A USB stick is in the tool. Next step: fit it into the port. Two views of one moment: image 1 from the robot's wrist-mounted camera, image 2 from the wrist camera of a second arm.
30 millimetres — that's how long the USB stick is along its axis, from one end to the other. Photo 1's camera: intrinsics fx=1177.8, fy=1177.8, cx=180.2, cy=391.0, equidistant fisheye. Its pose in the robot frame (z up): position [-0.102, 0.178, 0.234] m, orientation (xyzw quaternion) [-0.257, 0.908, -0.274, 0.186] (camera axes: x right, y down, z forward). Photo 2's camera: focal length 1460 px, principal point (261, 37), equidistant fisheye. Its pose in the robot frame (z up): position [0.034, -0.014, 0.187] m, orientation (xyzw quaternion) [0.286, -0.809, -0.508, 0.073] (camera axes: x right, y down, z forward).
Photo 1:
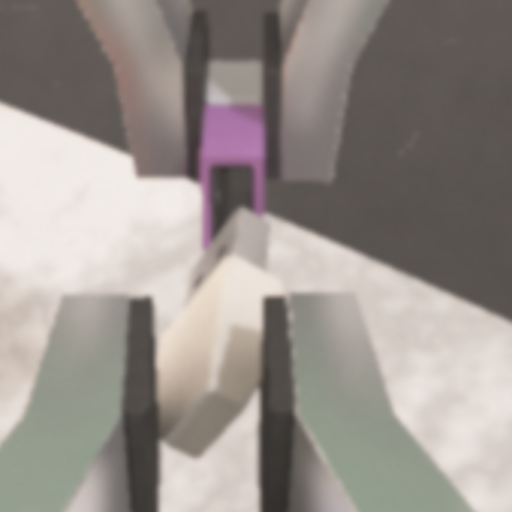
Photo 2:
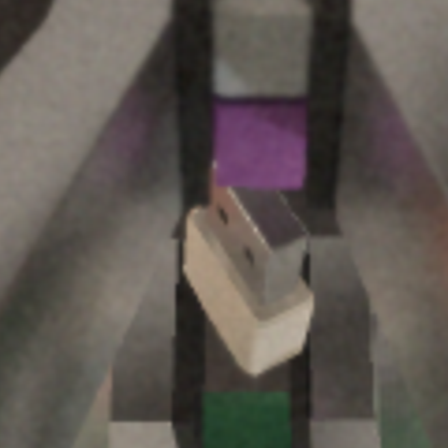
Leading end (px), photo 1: (230, 246)
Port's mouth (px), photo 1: (232, 206)
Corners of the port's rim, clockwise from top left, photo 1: (212, 166), (251, 166), (250, 244), (213, 243)
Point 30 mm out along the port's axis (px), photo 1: (225, 363)
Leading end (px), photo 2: (259, 197)
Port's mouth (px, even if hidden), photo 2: (260, 117)
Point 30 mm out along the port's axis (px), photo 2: (257, 268)
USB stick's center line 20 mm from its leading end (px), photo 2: (245, 289)
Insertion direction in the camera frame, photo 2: [0.01, -0.61, -0.79]
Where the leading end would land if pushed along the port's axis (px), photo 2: (260, 135)
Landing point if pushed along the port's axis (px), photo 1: (232, 193)

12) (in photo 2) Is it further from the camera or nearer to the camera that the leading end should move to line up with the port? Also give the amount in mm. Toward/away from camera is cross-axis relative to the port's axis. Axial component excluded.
2.0 mm further

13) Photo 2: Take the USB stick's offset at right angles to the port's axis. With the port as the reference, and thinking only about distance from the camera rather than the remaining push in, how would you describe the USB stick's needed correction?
Further from the camera

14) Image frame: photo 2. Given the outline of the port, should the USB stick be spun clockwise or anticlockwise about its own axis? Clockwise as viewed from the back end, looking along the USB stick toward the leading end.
Anticlockwise

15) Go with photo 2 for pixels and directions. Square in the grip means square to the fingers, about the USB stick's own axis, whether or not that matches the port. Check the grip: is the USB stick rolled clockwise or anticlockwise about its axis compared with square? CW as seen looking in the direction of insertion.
Clockwise
